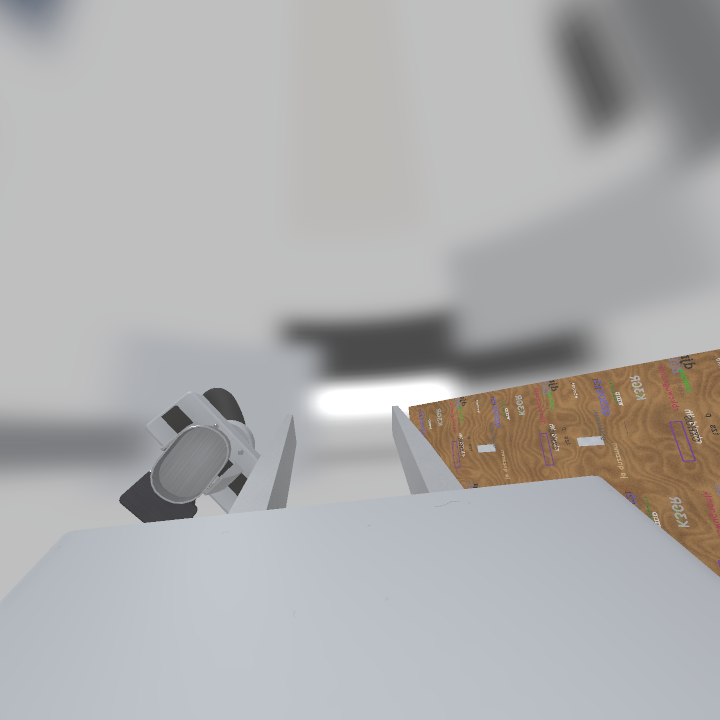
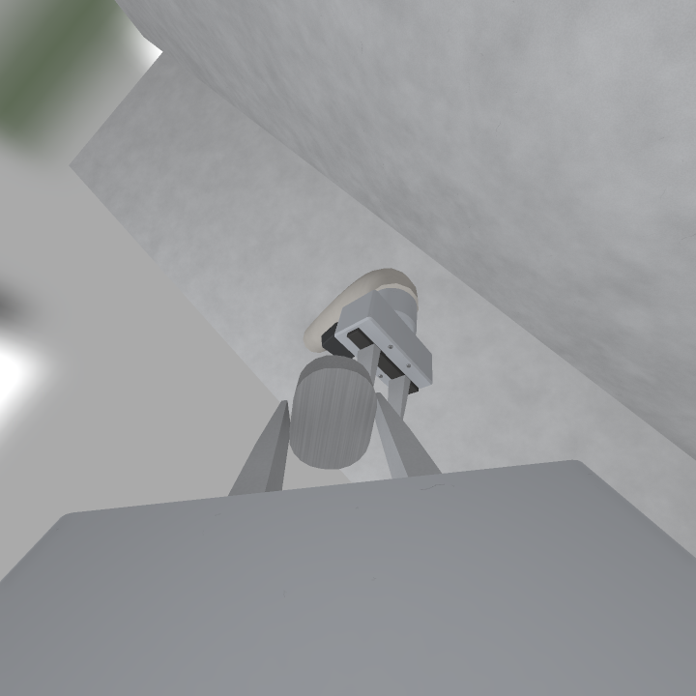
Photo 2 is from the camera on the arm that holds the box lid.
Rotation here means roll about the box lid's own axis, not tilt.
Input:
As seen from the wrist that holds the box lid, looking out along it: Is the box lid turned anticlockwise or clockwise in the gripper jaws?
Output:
Clockwise
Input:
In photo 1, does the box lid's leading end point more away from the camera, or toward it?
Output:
Toward
